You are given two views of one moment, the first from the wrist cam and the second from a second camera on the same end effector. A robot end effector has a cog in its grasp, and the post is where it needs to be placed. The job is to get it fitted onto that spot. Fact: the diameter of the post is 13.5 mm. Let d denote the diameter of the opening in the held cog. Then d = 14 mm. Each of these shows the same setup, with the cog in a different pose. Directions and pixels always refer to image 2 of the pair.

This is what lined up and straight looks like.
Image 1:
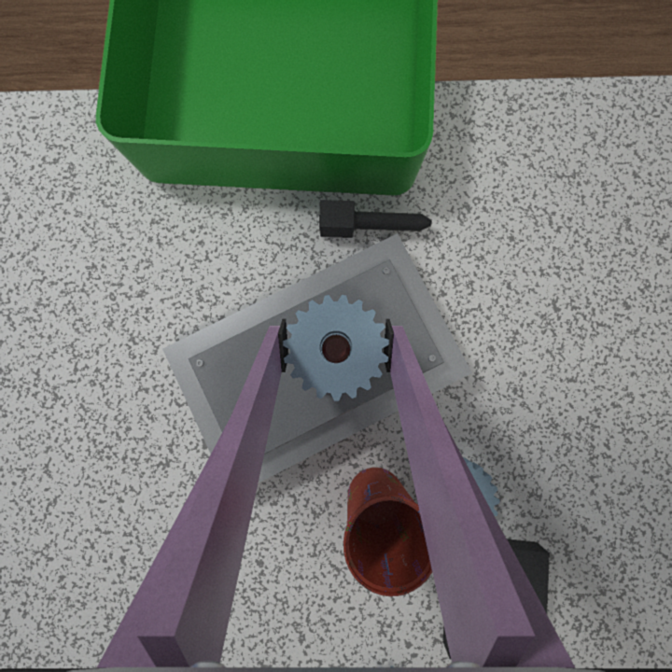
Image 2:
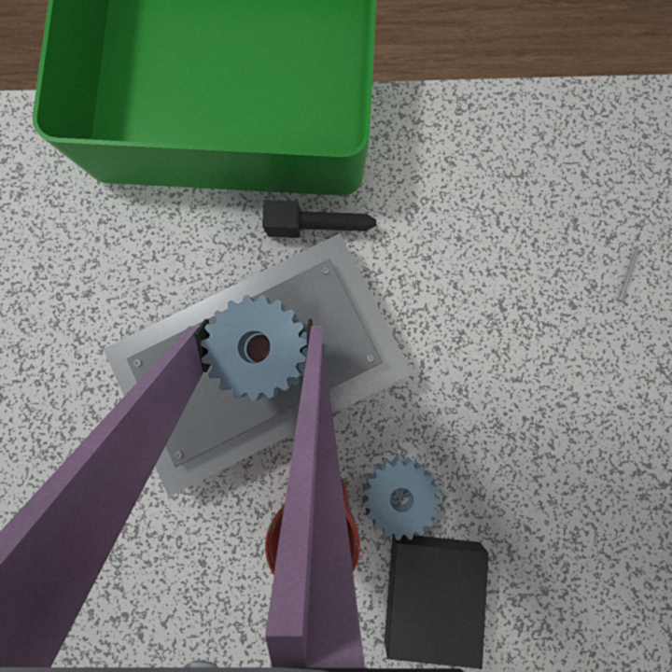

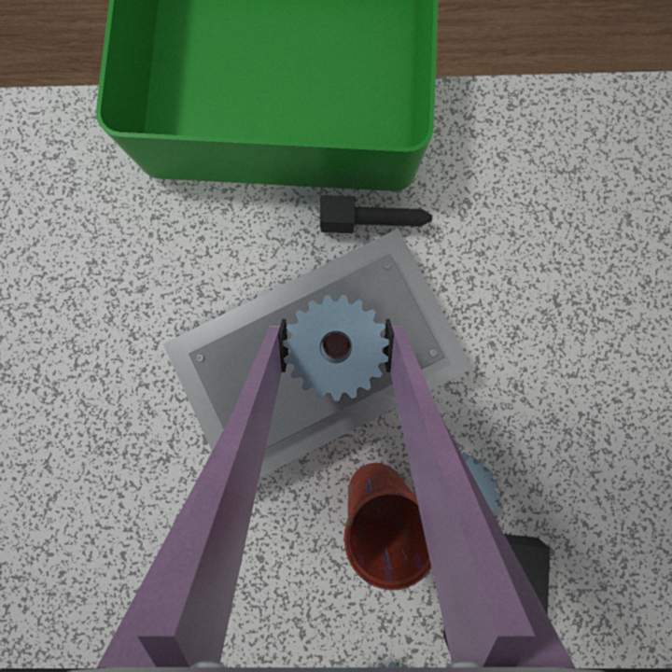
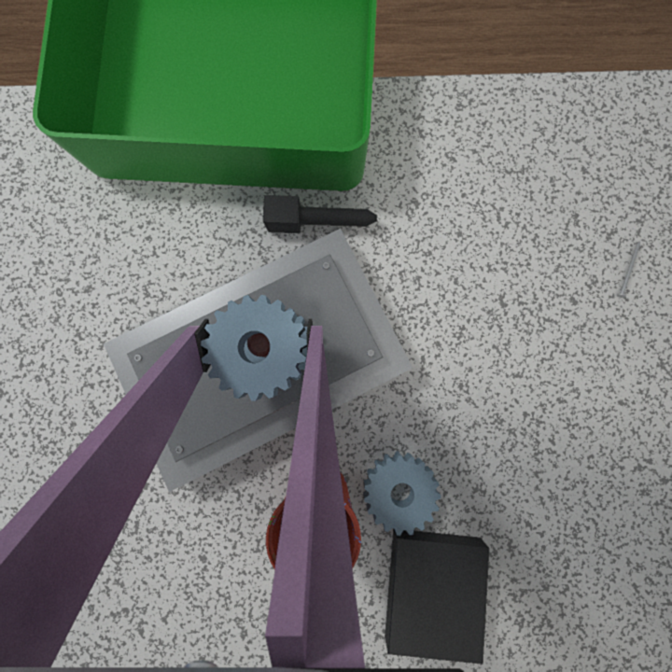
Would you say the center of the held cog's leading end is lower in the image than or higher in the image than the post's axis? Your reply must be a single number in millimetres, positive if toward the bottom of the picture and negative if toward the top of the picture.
2.9

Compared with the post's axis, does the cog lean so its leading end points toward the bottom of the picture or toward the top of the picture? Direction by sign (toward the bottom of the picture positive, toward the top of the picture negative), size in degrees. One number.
0

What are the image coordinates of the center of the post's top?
(260, 342)

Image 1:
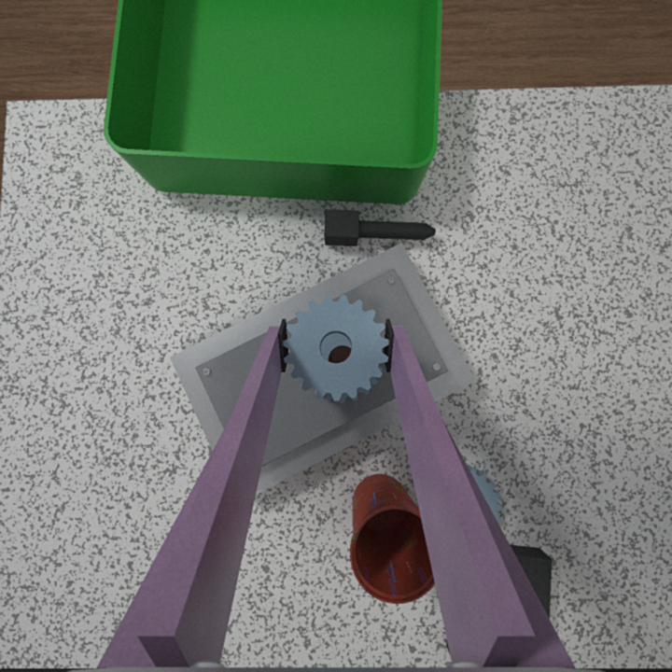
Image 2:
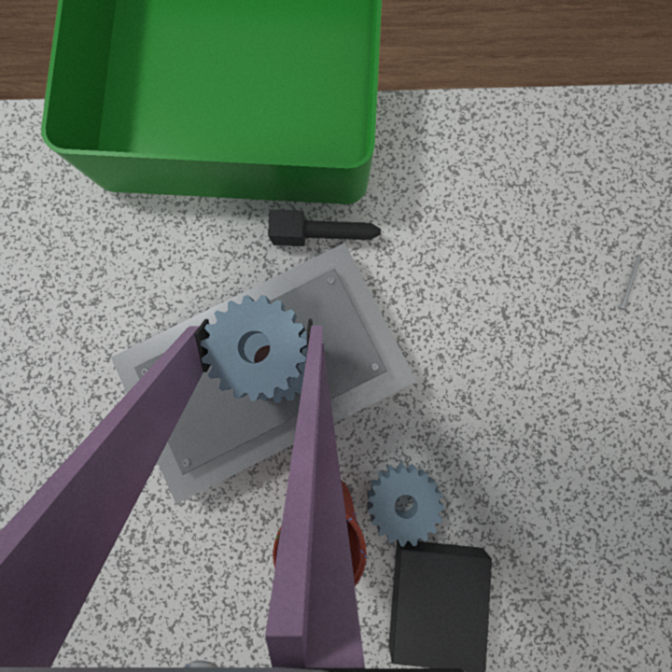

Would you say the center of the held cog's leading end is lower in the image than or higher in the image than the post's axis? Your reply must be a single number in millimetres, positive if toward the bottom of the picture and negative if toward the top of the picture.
-5.0

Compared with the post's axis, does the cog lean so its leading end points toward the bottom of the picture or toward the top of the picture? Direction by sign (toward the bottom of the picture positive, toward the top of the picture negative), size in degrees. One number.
0

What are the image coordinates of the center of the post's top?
(267, 359)
